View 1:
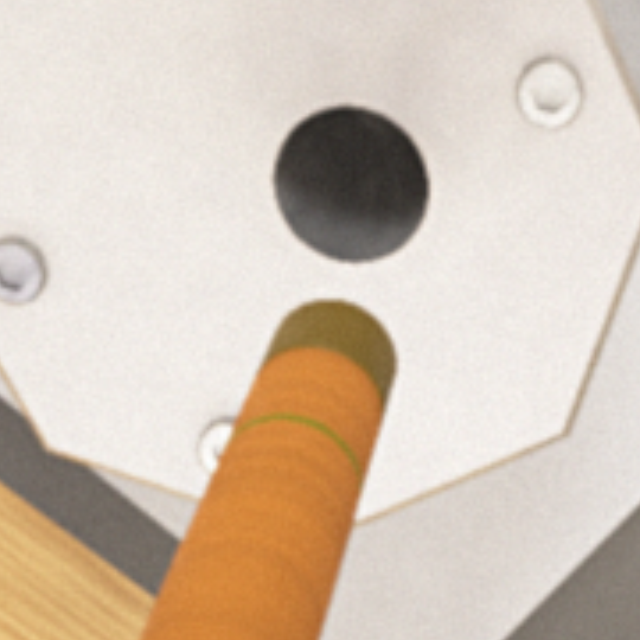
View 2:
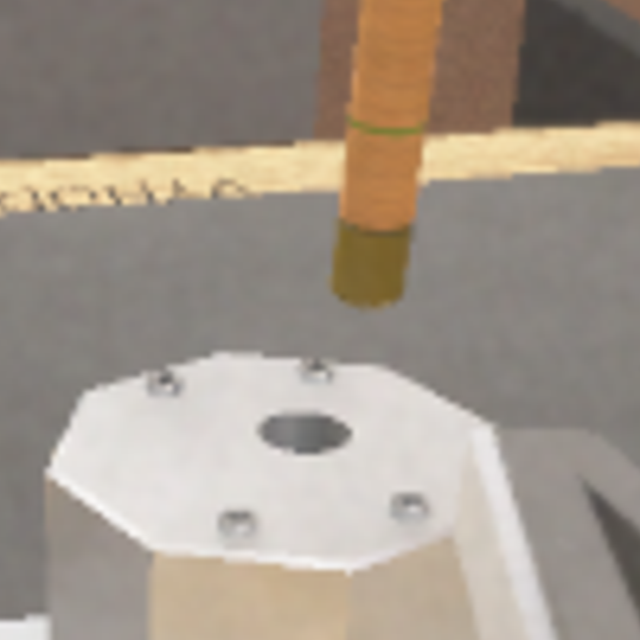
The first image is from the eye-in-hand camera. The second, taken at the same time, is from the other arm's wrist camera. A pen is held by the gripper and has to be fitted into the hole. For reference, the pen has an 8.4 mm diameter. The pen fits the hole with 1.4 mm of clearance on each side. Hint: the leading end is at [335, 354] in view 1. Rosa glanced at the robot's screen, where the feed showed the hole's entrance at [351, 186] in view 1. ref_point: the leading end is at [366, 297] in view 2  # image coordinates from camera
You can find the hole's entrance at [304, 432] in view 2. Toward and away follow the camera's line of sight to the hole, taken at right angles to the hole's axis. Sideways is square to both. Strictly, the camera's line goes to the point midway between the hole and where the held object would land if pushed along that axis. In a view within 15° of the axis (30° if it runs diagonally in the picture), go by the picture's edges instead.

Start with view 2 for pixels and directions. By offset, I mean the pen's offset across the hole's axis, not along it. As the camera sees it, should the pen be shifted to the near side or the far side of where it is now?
the far side
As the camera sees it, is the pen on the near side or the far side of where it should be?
the near side
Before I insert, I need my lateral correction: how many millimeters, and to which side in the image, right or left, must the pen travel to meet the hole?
6 mm, left
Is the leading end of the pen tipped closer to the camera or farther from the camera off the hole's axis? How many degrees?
2.3° farther
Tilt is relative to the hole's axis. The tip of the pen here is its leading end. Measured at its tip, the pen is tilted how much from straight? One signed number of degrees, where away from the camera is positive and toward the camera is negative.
+2.3°
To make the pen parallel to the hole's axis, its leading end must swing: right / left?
Right
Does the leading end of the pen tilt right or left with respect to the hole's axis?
Left
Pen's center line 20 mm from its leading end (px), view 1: [291, 477]
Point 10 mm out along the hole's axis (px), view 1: [335, 221]
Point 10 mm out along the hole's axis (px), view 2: [309, 355]
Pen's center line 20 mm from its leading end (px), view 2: [386, 129]
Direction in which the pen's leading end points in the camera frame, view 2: [-0.03, 0.85, 0.53]
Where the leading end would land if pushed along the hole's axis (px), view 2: [354, 445]
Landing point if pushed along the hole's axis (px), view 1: [364, 276]
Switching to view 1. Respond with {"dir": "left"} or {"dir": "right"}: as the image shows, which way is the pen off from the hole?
{"dir": "right"}
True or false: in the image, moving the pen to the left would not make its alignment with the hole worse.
True
